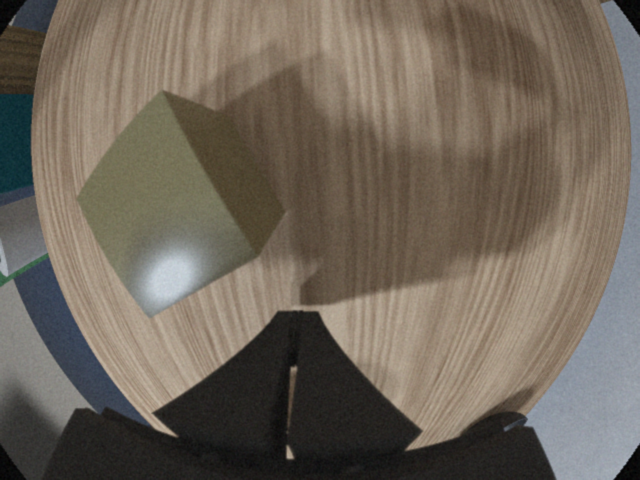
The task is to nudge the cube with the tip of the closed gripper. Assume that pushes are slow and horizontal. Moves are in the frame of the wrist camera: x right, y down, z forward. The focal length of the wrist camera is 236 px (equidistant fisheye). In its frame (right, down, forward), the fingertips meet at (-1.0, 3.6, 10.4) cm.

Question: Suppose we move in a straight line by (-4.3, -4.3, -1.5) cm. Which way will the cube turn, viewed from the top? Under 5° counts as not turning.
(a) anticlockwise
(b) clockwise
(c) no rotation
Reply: b

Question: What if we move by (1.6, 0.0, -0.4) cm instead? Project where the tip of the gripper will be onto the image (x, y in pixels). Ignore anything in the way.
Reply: (333, 321)
